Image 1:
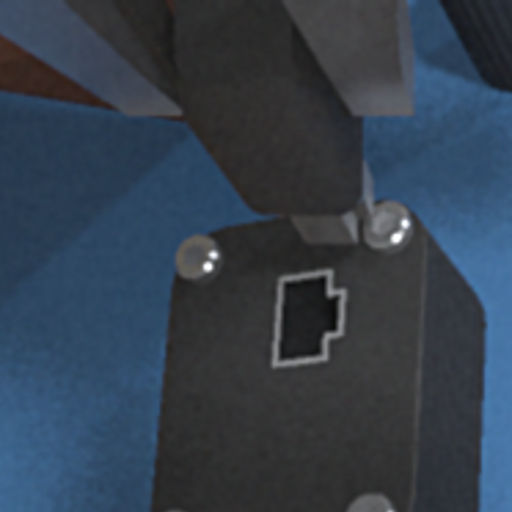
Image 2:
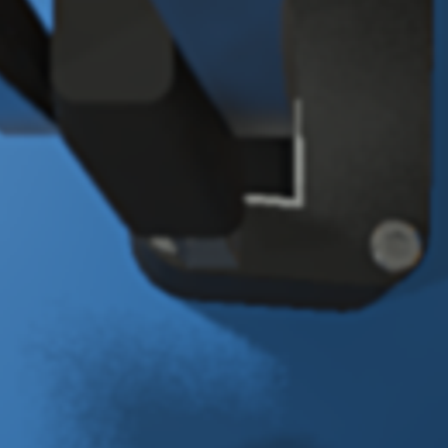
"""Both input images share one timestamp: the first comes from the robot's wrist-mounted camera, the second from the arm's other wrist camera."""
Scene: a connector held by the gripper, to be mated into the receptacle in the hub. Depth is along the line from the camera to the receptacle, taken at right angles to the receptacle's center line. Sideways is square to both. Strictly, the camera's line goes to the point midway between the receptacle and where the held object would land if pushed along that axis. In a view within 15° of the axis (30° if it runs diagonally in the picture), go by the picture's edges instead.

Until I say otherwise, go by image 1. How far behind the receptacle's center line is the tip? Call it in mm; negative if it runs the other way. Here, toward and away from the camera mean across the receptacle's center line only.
2.9

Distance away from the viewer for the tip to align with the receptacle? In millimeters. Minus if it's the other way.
-2.9

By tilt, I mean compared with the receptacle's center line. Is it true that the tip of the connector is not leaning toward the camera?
Yes

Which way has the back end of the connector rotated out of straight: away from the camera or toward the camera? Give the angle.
Toward the camera, 19.1°

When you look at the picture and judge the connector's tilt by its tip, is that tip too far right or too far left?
The tip is too far left.

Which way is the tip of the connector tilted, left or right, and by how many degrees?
Left, 5.4 degrees

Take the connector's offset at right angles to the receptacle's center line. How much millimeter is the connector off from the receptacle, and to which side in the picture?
14.1 mm to the right
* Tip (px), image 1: (332, 201)
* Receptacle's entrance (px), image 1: (302, 318)
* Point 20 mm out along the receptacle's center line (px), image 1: (214, 240)
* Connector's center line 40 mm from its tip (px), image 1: (234, 15)
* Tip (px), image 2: (213, 223)
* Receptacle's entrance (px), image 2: (269, 149)
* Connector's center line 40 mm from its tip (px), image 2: (112, 32)
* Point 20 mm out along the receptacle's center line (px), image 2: (290, 98)
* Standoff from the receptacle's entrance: 7.4 mm
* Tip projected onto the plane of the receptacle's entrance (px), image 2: (209, 236)
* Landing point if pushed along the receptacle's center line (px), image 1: (359, 232)

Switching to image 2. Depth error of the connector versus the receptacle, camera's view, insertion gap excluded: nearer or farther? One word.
nearer

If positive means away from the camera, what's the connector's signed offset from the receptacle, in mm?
-14.0 mm
